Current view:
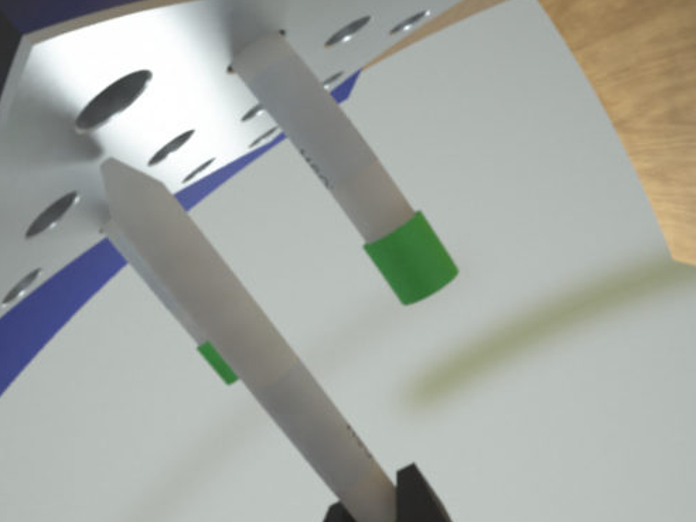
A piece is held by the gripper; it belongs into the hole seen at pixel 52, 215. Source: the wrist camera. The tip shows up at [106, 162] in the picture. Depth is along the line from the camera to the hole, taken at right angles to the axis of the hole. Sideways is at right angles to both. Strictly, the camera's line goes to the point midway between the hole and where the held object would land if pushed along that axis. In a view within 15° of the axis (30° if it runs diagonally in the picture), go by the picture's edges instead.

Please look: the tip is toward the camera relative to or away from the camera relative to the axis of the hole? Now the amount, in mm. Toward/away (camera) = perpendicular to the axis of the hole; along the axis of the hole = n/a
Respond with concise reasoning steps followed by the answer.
Tip at [106, 162], hole at [52, 215]
Gap along the axis ≈ 1.2 mm
Pushed straight in, it lands at [102, 157]
Its miss has a component of 12.4 px toward the camera
Scale that way ≈ 1.41 px/mm
Offset = 12.4 / 1.41 = 8.8 mm
Final answer: Toward, 8.8 mm
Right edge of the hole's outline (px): [78, 193]
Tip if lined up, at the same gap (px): [56, 219]
